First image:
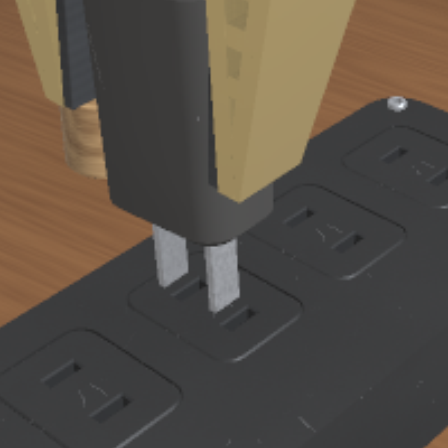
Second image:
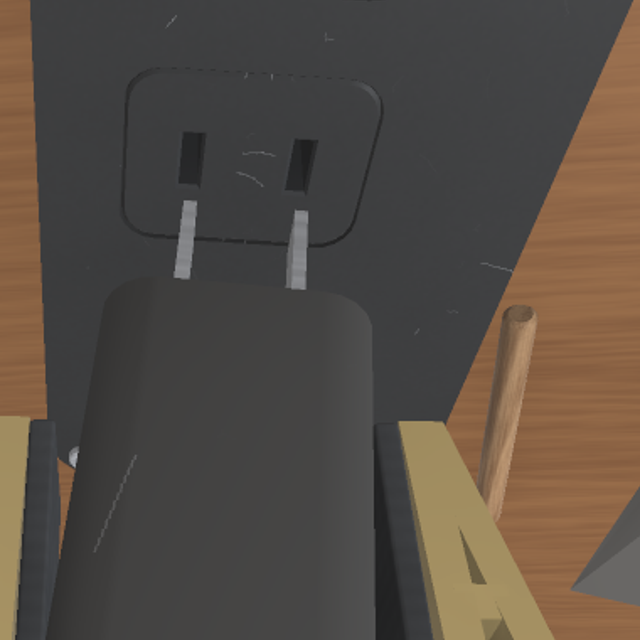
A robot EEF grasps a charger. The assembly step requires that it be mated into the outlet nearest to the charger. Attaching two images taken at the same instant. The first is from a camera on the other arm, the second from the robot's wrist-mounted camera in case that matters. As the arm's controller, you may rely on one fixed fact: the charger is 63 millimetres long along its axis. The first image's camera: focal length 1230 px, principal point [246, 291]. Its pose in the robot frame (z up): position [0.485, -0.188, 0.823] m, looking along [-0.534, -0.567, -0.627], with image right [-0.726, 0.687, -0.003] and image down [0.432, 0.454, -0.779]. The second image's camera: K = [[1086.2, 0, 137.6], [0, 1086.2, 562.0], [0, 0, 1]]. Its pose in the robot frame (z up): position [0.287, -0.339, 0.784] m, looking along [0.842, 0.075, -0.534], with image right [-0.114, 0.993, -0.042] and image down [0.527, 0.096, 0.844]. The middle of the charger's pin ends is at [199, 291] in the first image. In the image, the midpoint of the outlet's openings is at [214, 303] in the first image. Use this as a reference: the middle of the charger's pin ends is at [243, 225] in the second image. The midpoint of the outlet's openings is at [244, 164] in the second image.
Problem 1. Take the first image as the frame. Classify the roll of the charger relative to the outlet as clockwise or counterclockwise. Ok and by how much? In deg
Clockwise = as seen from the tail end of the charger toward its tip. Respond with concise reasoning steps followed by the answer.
Across its tip, its midline runs from [187, 300] to [210, 283]
Matched to the outlet, that would run from [186, 300] to [211, 284]
So it's rolled about 1° counterclockwise
So: Counterclockwise, 1°
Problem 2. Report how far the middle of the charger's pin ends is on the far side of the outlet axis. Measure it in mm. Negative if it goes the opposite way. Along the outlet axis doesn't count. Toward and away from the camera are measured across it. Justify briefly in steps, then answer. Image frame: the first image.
The first image: tip at [199, 291], outlet at [214, 303]
The second image: tip at [243, 225], outlet at [244, 164]
Let g be the gap along the axis, d the offset away from the first image's camera, and s the offset to the right in the first image
s ≈ -2.8 mm
In the first image it looks 2.1 mm out along the axis: 0.77 g + 0.63 d = 2.1
In the second image it looks 6.7 mm out along the axis: 0.61 g - 0.63 d - 0.48 s = 6.7
Solving: g = 5.4 mm, d = -3.3 mm
So: -3.3
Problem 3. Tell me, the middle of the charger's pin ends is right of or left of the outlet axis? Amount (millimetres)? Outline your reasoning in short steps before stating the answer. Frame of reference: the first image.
Tip at [199, 291], outlet at [214, 303]
Gap along the axis ≈ 5.4 mm
Pushed straight in, it lands at [199, 314]
Its miss has a component of 15.0 px left
Scale that way ≈ 5.38 px/mm
Offset = 15.0 / 5.38 = 2.8 mm
So: Left, 2.8 mm
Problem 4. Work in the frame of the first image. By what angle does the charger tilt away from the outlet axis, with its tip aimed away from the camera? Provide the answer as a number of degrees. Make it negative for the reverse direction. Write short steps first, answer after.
Tip at [199, 291]
50 mm back along its center line: [175, 37]
If it were straight, that would be at [190, 43]
The difference has a component of 7.1 px away from the camera
At about 2.97 px/mm, that's 7.1 / 2.97 = 2.4 mm
Its tail end leans asin(2.4 / 50) = 3° that way, so its tip points towards the camera
So: -3
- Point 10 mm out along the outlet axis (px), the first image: [213, 260]
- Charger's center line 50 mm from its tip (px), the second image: [213, 590]
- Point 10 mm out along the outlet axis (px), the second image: [245, 223]
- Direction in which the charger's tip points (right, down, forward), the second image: [0.11, -0.84, 0.53]
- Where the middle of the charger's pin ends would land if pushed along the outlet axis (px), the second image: [242, 194]
